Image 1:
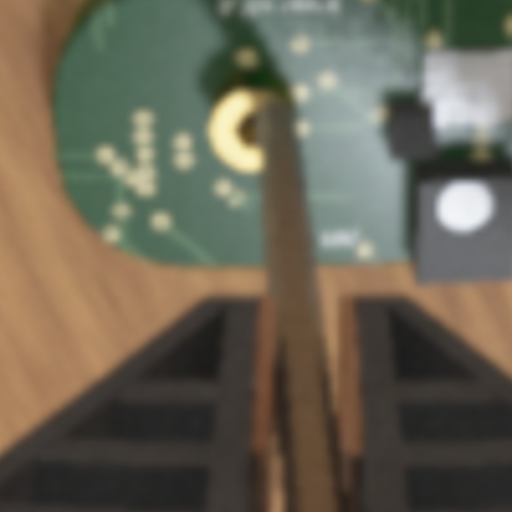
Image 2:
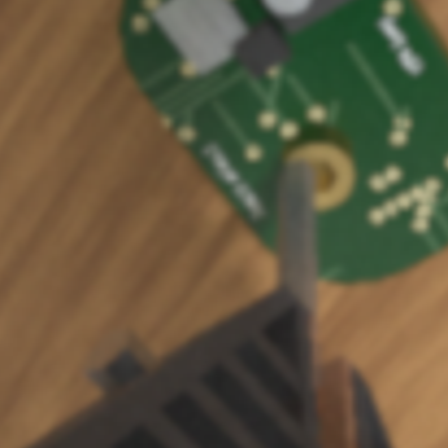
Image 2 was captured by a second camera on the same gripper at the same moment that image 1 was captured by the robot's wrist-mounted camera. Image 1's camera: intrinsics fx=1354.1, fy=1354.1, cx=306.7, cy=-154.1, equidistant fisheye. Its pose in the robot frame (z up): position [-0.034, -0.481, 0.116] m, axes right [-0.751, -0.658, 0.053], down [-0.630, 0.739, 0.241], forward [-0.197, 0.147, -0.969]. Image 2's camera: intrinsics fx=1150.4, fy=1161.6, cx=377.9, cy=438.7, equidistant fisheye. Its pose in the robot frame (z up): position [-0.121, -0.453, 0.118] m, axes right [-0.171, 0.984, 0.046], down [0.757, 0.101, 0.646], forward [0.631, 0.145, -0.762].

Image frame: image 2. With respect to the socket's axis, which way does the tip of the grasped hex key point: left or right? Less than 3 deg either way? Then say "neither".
neither

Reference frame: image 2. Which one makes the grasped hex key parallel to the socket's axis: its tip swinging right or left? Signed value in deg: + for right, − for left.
1

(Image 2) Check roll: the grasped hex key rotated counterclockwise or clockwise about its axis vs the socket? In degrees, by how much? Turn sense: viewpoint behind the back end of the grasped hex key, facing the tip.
Unclear from this view: somewhere between 20 deg clockwise and 9 deg counterclockwise. I'd look again from closer, or from another side.

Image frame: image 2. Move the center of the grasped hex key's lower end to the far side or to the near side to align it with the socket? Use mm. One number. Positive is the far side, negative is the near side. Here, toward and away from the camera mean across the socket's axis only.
1

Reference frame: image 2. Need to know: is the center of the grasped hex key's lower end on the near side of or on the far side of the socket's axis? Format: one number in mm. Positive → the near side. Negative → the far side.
1

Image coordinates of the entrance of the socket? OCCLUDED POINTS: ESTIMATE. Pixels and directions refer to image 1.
(256, 130)

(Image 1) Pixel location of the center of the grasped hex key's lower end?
(276, 116)

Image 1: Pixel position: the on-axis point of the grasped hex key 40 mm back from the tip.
(307, 425)

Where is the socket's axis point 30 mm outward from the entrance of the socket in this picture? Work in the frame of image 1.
(265, 336)

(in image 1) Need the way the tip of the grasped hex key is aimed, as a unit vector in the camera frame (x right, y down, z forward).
[-0.06, -0.26, 0.96]

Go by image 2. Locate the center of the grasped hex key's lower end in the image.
(297, 172)

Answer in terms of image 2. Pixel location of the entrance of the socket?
(317, 176)

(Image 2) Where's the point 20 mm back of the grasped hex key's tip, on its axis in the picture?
(296, 274)

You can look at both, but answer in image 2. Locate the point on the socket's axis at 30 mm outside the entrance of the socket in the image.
(318, 351)

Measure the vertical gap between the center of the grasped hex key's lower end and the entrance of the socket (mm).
0 mm

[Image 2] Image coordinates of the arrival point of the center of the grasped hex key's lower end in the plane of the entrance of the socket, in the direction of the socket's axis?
(297, 171)

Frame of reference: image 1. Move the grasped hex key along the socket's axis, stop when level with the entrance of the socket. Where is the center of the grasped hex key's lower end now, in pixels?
(276, 115)
